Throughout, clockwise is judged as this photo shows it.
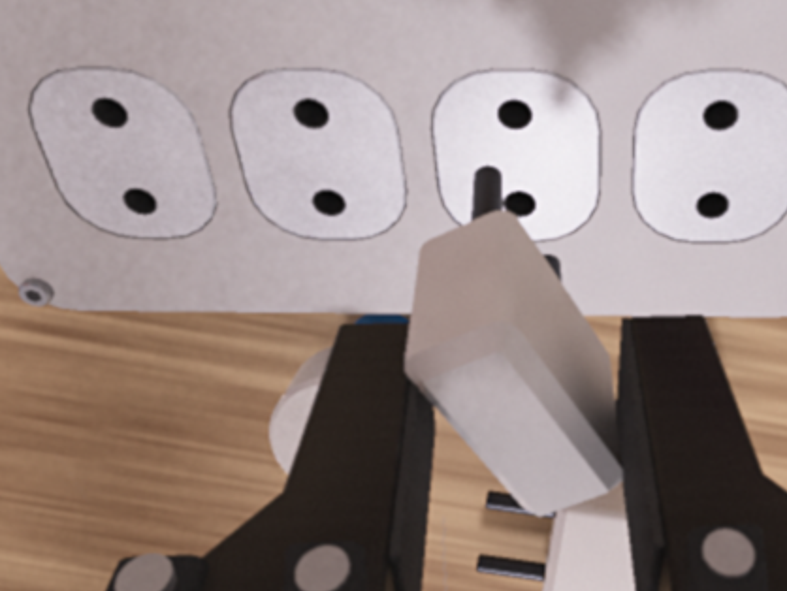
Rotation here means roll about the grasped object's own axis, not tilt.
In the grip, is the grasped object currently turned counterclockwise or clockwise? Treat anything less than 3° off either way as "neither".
counterclockwise
